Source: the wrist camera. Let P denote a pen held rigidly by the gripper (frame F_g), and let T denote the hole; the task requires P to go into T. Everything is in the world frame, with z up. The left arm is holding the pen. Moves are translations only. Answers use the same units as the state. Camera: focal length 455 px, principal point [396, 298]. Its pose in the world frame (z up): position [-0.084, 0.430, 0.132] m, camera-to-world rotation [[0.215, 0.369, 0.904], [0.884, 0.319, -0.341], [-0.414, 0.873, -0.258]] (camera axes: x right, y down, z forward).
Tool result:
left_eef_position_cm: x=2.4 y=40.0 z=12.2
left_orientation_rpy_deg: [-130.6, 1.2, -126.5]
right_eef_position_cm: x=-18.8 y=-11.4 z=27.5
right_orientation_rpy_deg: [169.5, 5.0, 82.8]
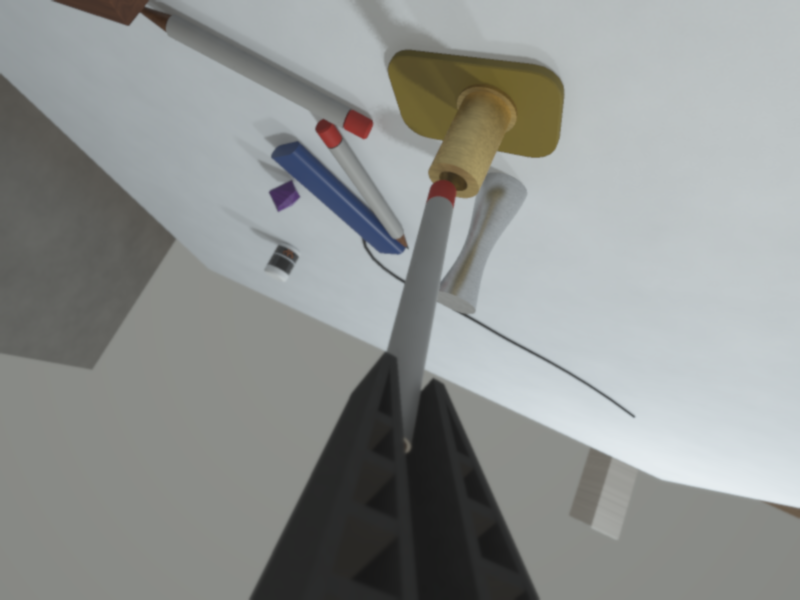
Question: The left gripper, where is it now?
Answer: x=2.4 y=40.0 z=12.2

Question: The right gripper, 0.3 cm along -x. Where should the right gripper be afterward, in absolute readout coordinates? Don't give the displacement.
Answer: x=-19.1 y=-11.4 z=27.5

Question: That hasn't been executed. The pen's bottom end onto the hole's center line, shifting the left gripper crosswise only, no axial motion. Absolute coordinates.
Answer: x=2.2 y=40.3 z=12.2
